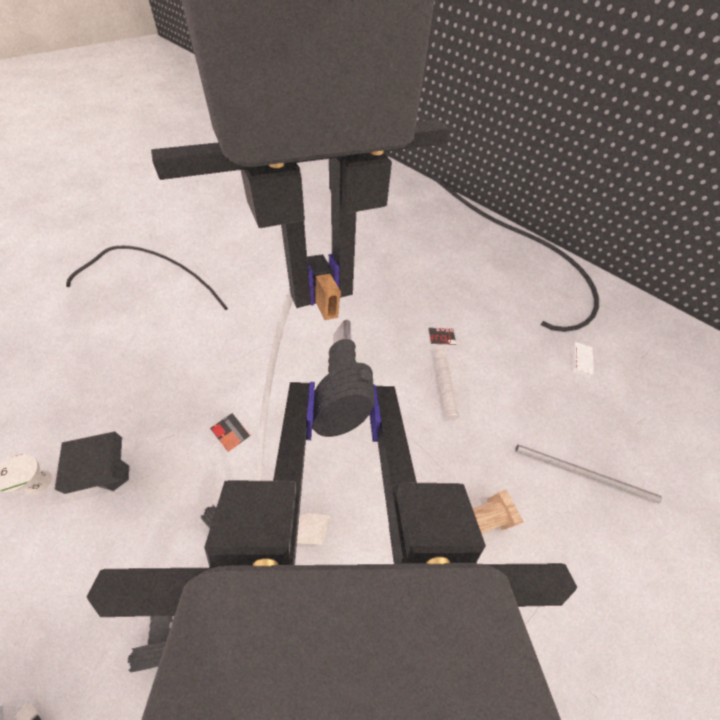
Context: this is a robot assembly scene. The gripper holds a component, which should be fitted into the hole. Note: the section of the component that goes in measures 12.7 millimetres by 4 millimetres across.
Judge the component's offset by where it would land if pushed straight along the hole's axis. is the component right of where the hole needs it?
no
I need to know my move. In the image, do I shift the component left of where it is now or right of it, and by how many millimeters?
Right of it, 1.0 mm
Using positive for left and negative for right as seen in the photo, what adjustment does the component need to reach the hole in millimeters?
-1.0 mm
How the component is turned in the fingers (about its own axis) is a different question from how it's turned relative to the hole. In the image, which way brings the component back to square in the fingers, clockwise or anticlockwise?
anticlockwise
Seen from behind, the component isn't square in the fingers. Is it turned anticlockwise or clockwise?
clockwise
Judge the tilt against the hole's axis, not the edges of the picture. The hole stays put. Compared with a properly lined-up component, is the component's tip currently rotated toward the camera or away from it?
The tip is rotated 8° away from the camera.
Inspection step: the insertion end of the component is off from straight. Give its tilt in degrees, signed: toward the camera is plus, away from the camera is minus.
-8°
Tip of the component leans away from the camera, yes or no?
Yes
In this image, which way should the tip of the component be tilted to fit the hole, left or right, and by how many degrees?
Left, 20 degrees
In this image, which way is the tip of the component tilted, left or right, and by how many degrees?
Right, 20 degrees
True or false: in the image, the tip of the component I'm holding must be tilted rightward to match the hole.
False
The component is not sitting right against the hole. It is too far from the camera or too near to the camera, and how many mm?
Too far from the camera, by 1.5 mm.
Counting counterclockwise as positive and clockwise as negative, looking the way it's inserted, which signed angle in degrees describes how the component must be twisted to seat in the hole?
23°
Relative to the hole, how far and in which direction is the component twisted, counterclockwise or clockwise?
It's twisted 23° clockwise.
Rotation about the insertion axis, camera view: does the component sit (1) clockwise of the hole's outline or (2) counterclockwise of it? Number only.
1
